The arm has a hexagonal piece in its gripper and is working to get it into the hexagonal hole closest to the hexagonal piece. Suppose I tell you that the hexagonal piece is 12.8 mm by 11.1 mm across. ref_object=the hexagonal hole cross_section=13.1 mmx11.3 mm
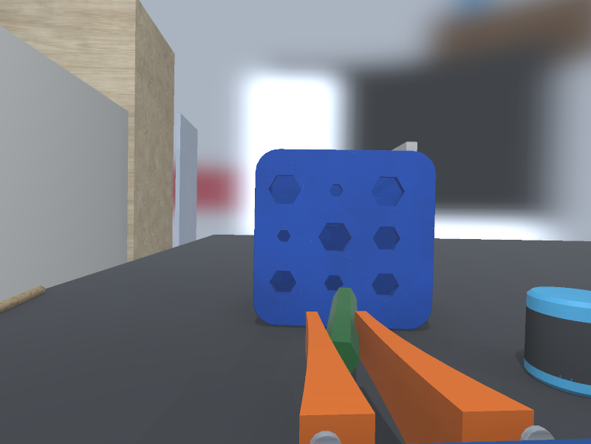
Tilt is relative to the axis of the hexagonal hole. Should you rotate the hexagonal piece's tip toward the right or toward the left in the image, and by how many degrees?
Toward the left, 7°
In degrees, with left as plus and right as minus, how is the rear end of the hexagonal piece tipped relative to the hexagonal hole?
+7°
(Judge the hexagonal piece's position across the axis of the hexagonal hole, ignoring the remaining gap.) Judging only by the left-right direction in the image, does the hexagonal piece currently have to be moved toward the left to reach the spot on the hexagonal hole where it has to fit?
Yes
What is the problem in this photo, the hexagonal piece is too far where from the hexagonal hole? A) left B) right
B
